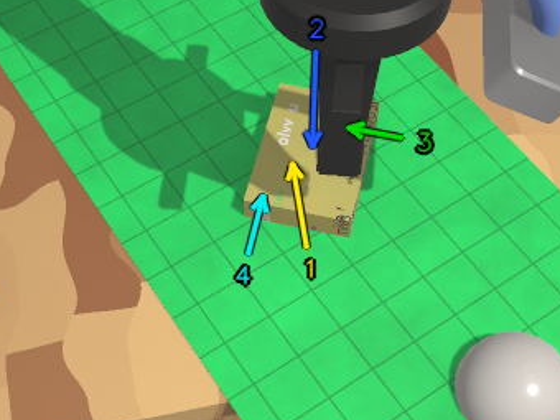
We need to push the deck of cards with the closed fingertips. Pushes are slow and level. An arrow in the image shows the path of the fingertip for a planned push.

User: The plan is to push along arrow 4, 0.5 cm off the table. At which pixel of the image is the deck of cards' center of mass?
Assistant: [313, 158]

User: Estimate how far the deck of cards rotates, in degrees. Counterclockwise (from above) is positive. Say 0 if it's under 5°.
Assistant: -10
